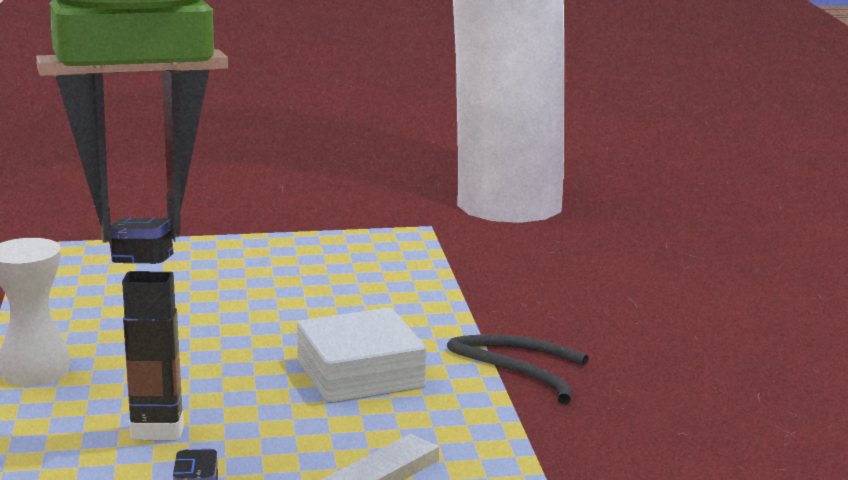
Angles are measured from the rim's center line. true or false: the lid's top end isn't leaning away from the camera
false
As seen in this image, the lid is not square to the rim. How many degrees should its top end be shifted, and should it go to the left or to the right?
2.6 degrees, to the right
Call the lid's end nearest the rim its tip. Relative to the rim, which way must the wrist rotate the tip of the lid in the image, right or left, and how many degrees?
Left, 2.6 degrees
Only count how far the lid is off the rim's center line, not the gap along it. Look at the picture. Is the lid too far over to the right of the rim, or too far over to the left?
left
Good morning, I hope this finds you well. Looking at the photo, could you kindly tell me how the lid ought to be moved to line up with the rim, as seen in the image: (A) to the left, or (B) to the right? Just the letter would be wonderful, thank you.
B
